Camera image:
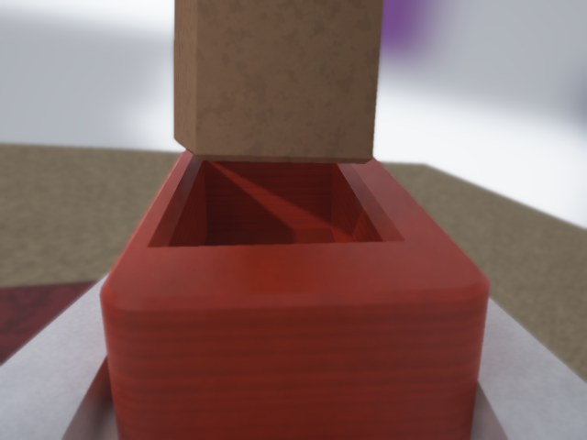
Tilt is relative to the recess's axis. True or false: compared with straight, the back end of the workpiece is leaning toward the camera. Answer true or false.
false

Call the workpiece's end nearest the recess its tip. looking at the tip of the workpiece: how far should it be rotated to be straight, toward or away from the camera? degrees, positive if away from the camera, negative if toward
+9°

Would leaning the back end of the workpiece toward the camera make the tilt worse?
No

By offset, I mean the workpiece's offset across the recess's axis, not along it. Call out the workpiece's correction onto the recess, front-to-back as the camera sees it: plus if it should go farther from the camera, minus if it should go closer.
-1.8 mm

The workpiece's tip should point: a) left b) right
b

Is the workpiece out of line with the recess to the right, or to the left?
left

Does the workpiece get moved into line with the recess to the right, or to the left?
right
